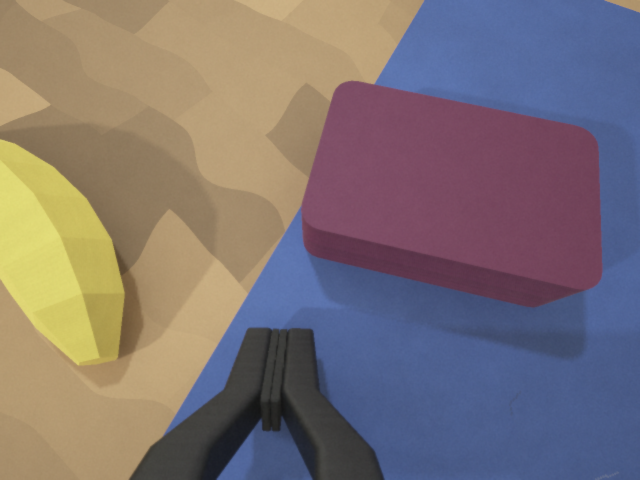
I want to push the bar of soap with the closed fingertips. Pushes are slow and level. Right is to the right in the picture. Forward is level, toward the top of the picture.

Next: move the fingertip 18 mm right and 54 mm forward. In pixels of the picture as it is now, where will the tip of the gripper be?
(335, 191)

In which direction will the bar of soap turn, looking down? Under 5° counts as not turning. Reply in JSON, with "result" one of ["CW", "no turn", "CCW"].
{"result": "CW"}

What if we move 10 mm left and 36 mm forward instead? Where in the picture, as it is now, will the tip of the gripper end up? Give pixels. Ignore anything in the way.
(254, 235)

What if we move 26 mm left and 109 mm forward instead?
(228, 71)

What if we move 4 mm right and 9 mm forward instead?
(293, 312)
